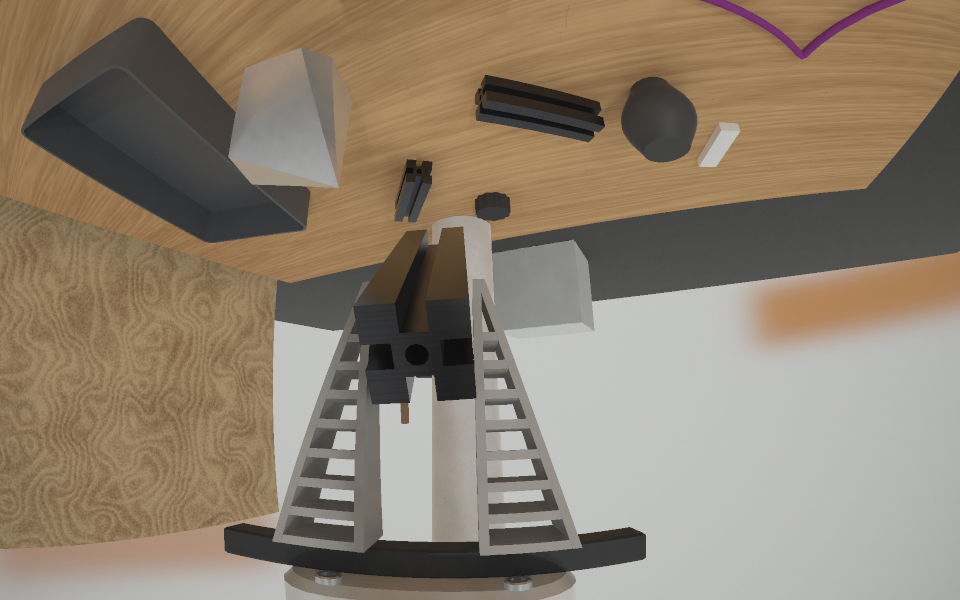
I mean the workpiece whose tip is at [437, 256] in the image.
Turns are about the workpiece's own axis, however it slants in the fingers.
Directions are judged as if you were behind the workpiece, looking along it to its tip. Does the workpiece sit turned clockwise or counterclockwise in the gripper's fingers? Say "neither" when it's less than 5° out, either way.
neither
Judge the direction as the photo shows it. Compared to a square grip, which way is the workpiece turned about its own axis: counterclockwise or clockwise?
counterclockwise
